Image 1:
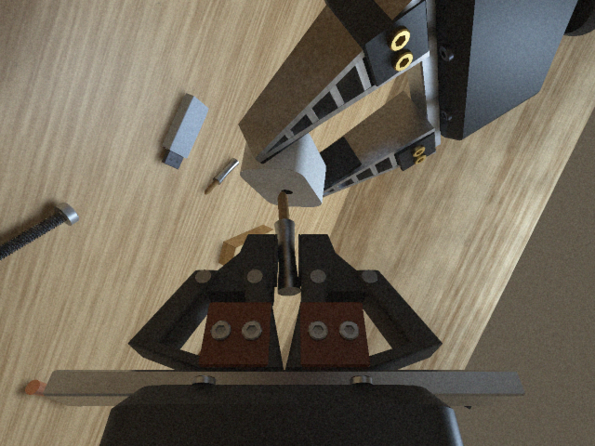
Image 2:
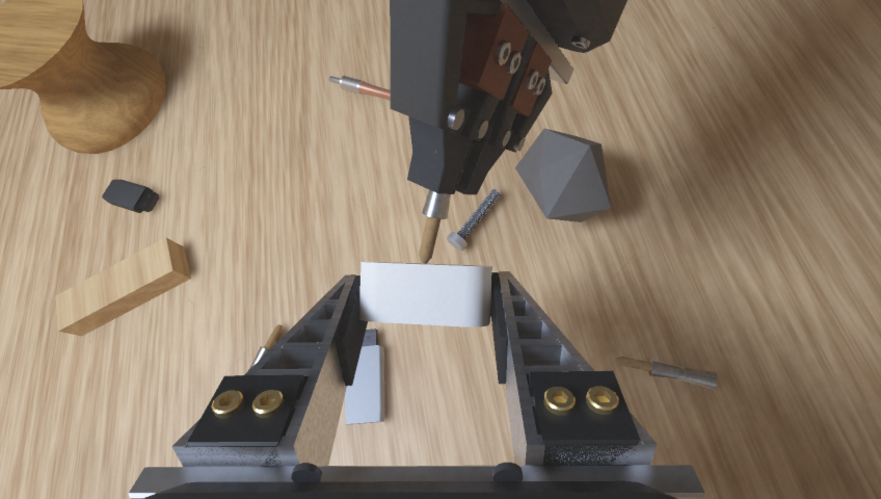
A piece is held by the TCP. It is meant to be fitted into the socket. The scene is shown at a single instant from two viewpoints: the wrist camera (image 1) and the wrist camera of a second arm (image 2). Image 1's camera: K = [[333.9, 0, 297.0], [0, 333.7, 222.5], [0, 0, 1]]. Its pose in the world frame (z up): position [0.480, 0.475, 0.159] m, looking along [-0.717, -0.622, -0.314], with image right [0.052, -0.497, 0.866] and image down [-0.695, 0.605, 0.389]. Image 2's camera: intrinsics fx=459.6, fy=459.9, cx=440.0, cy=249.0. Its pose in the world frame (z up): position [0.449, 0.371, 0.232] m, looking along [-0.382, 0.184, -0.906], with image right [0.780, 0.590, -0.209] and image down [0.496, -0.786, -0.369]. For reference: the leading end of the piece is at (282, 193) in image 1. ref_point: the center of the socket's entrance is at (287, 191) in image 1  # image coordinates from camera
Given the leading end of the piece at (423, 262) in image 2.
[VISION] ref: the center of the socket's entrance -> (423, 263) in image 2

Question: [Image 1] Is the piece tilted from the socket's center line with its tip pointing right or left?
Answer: Left
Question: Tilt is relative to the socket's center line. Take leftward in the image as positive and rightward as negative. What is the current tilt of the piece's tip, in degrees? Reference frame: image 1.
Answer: 10°
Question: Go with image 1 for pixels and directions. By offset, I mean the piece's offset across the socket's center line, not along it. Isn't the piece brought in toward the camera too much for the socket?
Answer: No
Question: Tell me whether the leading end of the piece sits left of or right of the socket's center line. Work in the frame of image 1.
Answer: Left
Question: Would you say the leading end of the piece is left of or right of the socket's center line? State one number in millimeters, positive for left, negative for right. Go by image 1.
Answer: 1.7
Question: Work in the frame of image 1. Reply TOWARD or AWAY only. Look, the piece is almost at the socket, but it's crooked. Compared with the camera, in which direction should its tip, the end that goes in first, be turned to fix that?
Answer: TOWARD
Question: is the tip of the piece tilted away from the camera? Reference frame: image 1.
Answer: yes
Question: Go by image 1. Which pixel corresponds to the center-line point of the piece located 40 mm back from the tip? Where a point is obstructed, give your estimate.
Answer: (289, 290)
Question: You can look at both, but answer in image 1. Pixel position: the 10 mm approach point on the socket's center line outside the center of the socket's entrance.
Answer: (283, 216)
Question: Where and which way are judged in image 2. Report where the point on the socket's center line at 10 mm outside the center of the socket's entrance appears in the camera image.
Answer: (424, 229)
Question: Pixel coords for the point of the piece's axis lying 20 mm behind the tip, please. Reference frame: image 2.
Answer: (438, 197)
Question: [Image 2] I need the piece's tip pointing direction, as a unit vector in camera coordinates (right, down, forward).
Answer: [-0.22, 0.93, 0.29]
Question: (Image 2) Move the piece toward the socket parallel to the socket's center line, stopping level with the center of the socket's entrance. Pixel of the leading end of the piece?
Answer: (423, 263)
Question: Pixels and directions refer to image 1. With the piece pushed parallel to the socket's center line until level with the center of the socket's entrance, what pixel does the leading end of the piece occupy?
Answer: (282, 192)
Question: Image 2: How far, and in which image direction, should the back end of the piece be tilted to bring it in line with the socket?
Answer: 10° to the left
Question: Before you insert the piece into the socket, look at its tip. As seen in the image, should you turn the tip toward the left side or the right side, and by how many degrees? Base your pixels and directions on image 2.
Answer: The right side, 10 degrees
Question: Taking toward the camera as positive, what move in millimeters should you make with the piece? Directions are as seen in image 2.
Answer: 1.9 mm
